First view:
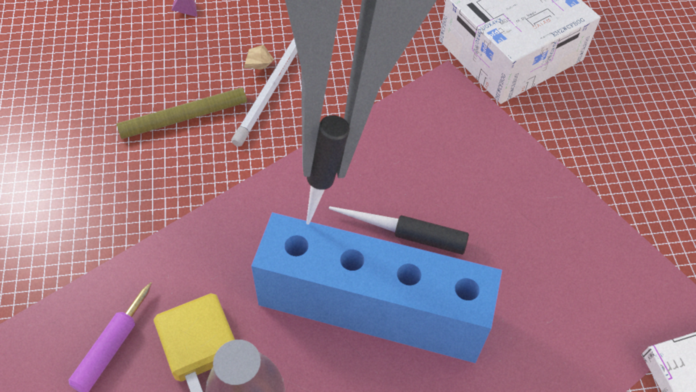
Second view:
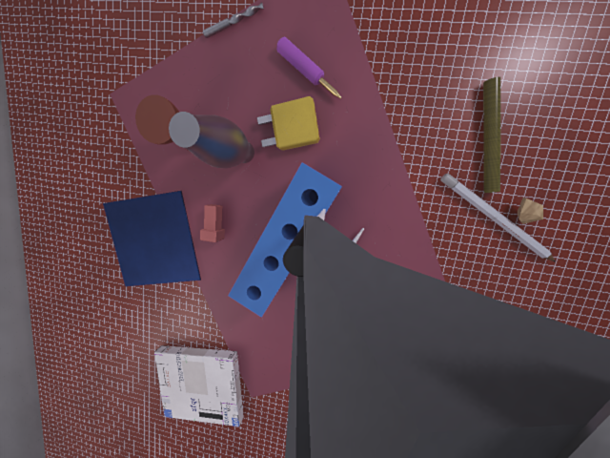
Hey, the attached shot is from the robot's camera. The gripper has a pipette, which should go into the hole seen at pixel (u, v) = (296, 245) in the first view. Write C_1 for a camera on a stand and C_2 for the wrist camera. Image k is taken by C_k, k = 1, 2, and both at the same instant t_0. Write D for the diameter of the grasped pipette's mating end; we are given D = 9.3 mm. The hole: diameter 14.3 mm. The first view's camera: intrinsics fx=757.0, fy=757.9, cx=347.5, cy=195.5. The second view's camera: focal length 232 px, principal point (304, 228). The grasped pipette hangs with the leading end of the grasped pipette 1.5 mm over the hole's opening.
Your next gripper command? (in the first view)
Tilt the pipette's tail end 9 degrees left, pivoting on its tip. Shift the pipette 7.5 mm left and 14.1 mm towards the camera. Then guide it straight in.
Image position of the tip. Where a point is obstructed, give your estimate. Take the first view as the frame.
(307, 223)
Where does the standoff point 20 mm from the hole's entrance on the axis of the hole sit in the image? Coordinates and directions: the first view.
(295, 228)
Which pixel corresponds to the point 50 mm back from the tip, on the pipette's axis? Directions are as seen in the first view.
(320, 176)
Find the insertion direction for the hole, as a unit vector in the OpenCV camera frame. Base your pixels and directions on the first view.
[-0.02, 0.54, 0.84]
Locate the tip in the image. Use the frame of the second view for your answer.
(324, 209)
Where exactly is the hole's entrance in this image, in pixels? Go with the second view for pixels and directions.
(309, 197)
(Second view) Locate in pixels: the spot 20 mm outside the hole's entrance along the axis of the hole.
(306, 198)
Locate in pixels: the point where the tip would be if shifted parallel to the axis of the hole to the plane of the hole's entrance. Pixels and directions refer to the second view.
(324, 209)
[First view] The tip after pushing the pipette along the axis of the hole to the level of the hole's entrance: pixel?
(307, 224)
